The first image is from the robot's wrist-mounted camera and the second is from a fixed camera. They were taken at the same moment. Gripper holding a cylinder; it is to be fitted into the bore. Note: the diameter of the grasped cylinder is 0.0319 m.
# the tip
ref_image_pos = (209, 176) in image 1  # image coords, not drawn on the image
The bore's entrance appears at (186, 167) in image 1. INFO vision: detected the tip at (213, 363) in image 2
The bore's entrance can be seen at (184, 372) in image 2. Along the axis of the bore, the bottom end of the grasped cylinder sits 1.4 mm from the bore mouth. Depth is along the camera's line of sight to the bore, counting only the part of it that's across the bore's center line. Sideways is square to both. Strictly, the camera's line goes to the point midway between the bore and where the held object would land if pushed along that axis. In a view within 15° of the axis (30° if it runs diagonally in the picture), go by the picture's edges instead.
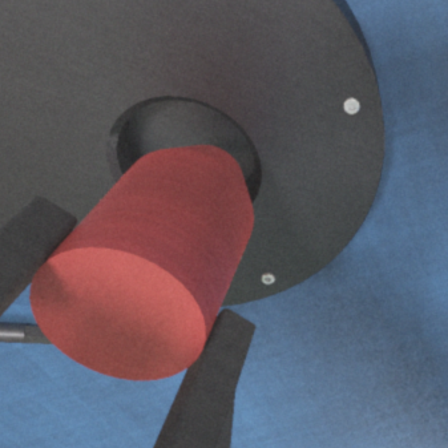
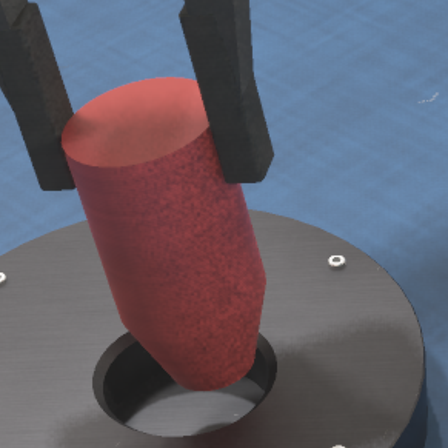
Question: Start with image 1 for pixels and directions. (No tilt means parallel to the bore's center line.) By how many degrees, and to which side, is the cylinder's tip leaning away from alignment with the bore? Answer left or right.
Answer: 8 degrees, right
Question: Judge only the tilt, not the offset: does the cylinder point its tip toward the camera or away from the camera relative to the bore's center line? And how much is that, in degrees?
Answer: away, 2 deg
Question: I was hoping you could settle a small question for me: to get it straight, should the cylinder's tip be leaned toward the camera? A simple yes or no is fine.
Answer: Yes
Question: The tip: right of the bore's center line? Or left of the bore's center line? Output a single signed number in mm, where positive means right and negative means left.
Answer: 6.4
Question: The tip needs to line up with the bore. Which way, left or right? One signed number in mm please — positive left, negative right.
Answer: 6.4
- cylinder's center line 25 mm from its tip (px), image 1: (181, 221)
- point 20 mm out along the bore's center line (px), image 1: (171, 208)
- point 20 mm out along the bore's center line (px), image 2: (173, 300)
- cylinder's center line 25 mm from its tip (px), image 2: (185, 272)
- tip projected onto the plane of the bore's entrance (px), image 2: (214, 368)
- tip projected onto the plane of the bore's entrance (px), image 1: (210, 173)
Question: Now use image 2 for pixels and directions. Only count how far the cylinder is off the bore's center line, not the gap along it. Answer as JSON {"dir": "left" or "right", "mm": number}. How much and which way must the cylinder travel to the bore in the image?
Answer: {"dir": "left", "mm": 6.4}
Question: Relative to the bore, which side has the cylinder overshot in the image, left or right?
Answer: Right
